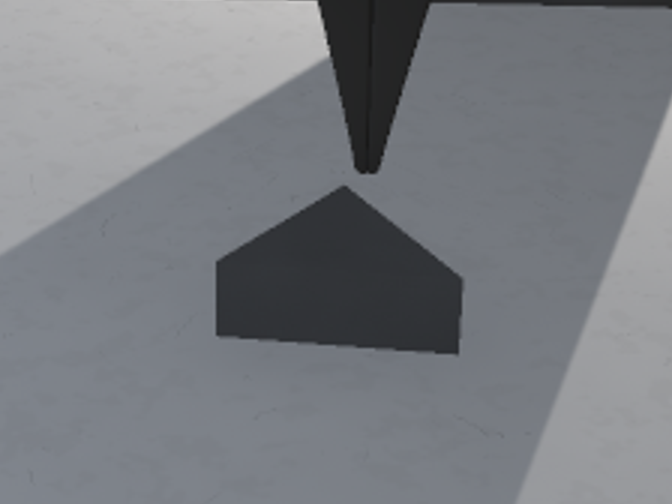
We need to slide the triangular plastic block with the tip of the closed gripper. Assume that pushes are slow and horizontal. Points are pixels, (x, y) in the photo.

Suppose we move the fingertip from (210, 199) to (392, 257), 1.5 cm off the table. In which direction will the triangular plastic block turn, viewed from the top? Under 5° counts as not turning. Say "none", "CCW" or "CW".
CW
